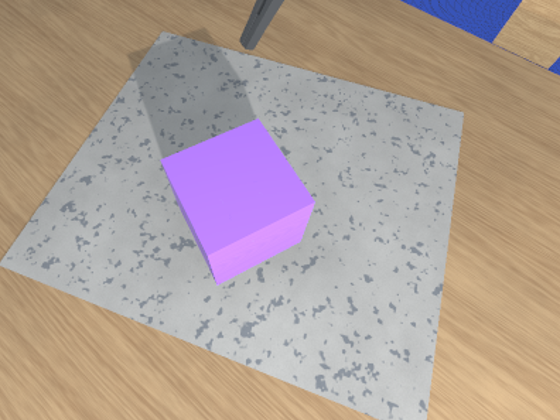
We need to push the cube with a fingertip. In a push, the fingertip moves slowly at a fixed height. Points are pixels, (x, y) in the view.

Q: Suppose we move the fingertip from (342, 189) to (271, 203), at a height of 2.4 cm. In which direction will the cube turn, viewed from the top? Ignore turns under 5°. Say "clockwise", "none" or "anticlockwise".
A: none
